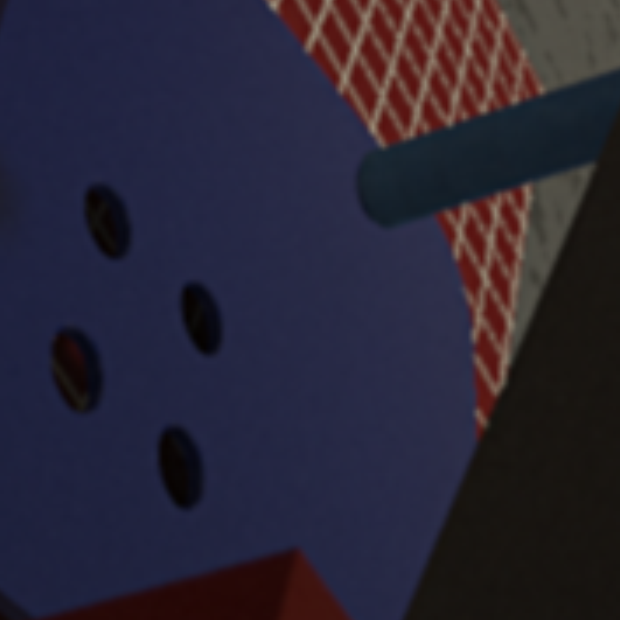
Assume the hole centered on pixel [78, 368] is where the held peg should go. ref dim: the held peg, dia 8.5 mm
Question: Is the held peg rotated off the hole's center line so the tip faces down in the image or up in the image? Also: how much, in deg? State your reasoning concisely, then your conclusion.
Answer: Tip at [368, 193]
20 mm back along its center line: [538, 137]
If it were straight, that would be at [536, 125]
The difference has a component of 12.2 px down in the image
At about 9.65 px/mm, that's 12.2 / 9.65 = 1.3 mm
Its back end leans asin(1.3 / 20) = 4° that way, so its tip points up in the image
Answer: Up, 4 degrees
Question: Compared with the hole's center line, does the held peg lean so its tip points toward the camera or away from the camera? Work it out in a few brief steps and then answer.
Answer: Tip at [368, 193]
20 mm back along its center line: [538, 137]
If it were straight, that would be at [536, 125]
The difference has a component of 2.2 px toward the camera
At about 2.71 px/mm, that's 2.2 / 2.71 = 0.8 mm
Its back end leans asin(0.8 / 20) = 2° that way, so its tip points away from the camera
Answer: Away
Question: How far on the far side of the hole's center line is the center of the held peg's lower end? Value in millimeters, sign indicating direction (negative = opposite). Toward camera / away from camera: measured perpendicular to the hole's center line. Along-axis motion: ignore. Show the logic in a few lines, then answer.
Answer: Tip at [368, 193], hole at [78, 368]
Gap along the axis ≈ 32.9 mm
Pushed straight in, it lands at [101, 302]
Its miss has a component of 41.1 px away from the camera
Scale that way ≈ 5.3 px/mm
Offset = 41.1 / 5.3 = 7.8 mm
Answer: 7.8
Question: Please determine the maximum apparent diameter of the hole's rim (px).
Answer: 89 px
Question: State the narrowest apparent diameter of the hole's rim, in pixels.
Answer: 49 px
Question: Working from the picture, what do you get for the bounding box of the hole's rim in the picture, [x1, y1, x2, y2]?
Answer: [51, 325, 103, 412]
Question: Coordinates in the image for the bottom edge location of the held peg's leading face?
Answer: [376, 220]
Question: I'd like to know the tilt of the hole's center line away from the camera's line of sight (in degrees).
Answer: 58 degrees
